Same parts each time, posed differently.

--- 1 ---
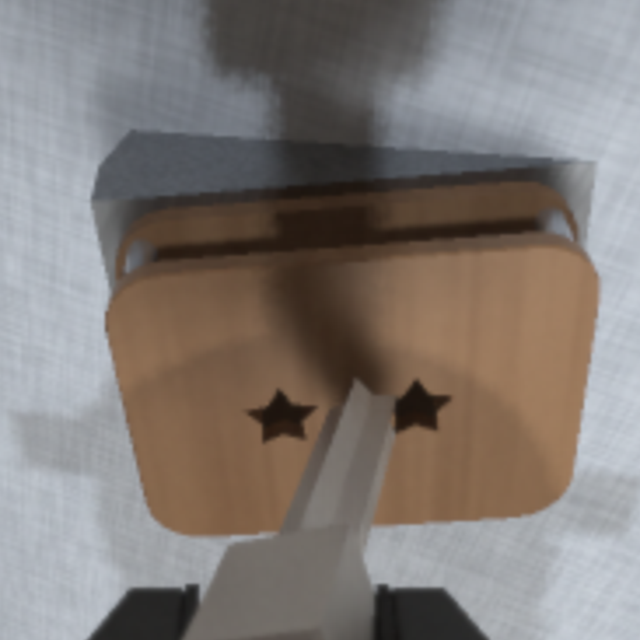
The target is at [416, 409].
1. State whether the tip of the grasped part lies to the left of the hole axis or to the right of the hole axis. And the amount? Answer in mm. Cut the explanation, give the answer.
Left, 8.4 mm
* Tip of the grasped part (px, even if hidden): [366, 411]

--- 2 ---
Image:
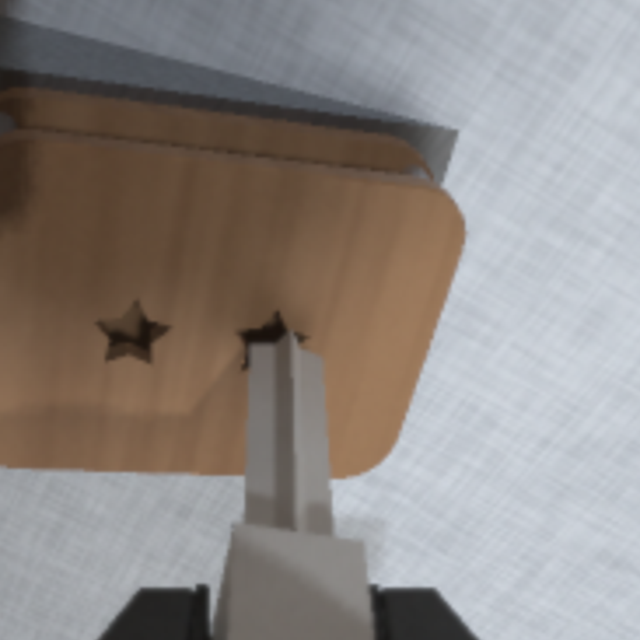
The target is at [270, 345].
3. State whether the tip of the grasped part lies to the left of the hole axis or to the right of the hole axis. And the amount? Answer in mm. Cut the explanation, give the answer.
Right, 1.4 mm
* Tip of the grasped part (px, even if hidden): [284, 359]

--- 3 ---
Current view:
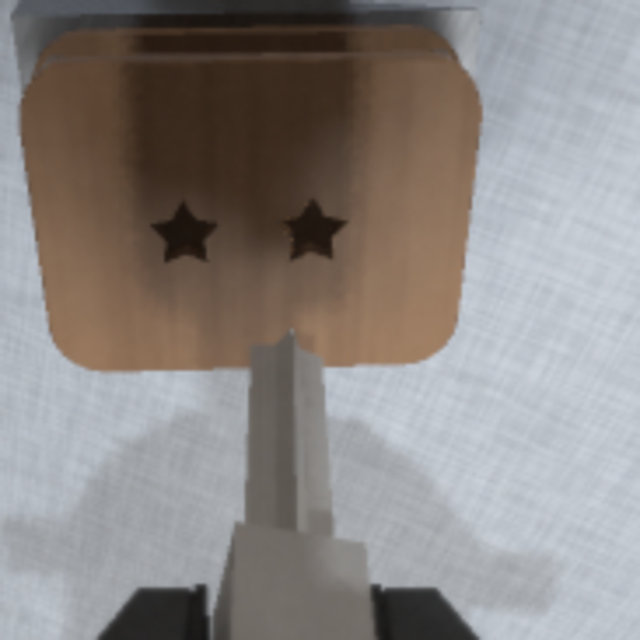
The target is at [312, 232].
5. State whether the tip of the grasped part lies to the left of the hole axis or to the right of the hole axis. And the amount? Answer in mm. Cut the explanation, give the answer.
Left, 7.9 mm
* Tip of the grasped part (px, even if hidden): [284, 359]

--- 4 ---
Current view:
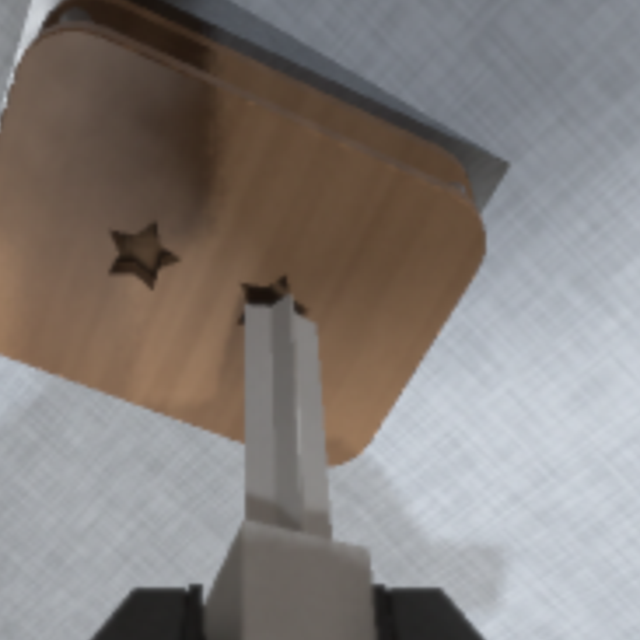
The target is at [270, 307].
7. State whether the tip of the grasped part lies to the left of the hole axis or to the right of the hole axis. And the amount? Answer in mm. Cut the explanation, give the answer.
Right, 1.2 mm
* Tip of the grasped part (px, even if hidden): [277, 322]

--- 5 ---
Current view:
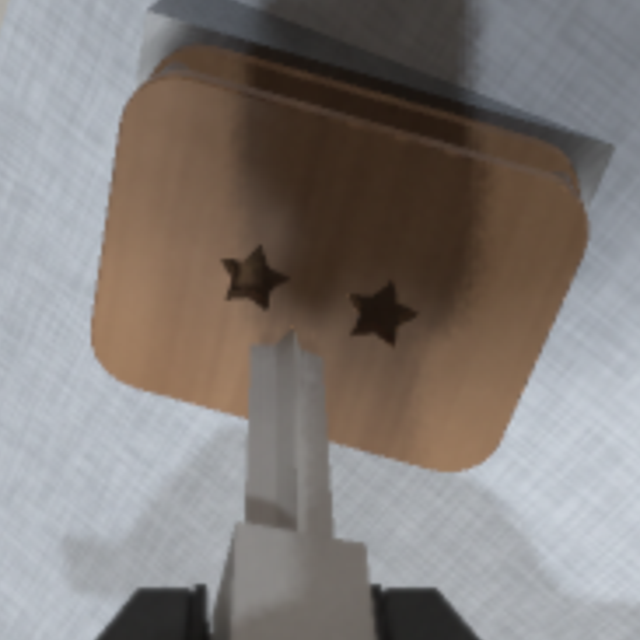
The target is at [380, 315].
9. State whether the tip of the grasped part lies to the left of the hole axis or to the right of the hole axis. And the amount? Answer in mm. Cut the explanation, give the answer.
Left, 14.8 mm
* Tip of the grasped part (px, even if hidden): [284, 359]
